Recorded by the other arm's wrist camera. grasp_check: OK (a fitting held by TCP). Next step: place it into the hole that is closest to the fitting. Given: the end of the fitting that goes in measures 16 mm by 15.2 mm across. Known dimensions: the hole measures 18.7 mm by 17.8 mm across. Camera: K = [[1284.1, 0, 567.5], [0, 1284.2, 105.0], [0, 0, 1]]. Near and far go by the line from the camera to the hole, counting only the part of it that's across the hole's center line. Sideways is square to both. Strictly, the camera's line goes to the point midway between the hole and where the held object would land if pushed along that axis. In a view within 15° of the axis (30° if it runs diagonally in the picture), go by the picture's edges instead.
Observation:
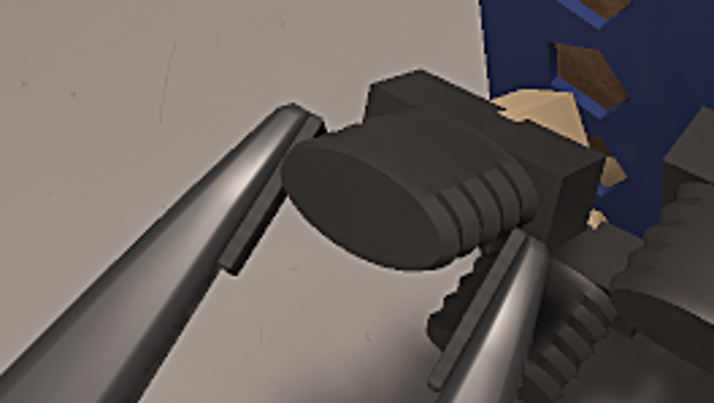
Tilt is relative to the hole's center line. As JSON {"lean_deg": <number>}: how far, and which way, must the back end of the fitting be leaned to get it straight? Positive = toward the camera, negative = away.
{"lean_deg": -27.3}
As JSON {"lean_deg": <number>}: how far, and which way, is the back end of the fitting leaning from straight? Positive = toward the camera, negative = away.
{"lean_deg": 27.3}
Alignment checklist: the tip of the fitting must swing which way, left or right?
left
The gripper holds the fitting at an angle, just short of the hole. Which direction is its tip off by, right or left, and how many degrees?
Right, 14.7 degrees
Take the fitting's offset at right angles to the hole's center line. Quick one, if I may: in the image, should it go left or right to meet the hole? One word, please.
left
